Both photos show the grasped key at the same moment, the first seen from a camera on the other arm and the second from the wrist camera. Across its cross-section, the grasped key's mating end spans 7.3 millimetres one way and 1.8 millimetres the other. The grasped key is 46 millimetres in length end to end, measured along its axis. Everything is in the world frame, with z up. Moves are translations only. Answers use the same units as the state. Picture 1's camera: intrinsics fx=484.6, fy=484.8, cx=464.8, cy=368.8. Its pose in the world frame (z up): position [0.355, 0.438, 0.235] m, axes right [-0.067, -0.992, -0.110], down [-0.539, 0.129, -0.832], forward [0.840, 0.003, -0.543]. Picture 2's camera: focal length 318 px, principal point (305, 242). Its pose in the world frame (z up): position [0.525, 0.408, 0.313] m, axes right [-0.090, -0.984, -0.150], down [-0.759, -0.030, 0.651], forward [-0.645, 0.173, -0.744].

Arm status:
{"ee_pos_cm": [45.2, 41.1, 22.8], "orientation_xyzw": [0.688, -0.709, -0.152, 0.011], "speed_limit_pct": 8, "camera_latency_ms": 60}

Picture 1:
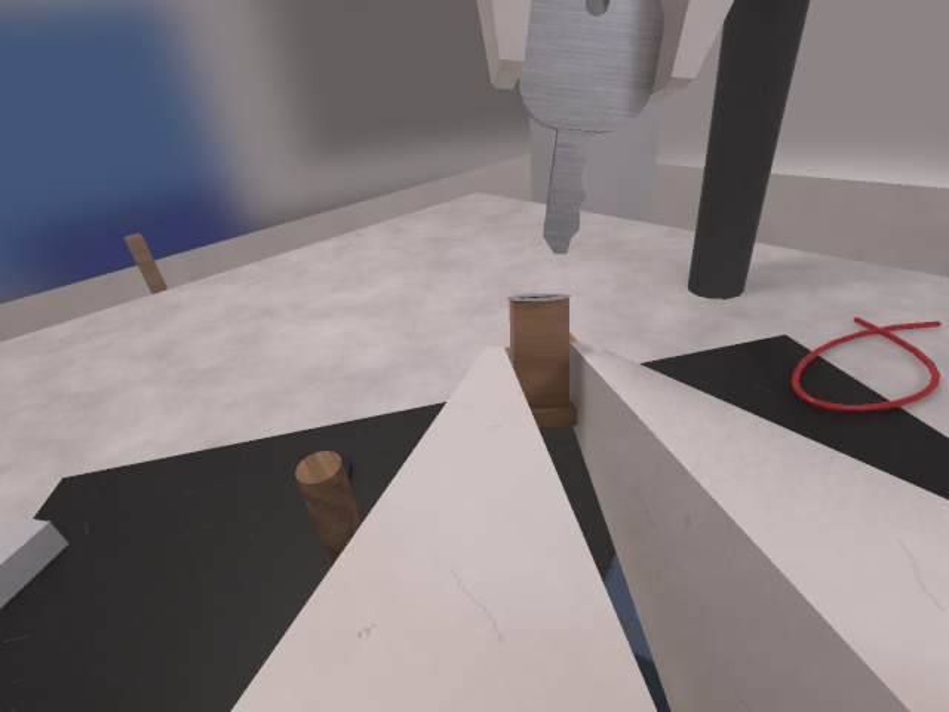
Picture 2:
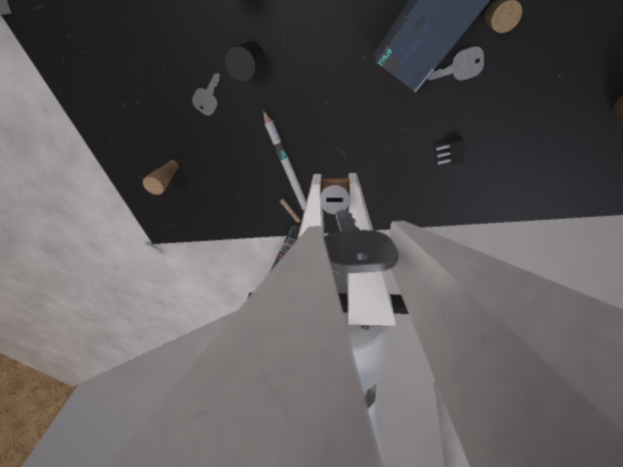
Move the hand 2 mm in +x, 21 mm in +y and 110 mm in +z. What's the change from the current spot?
[0.2, 2.1, 11.0]
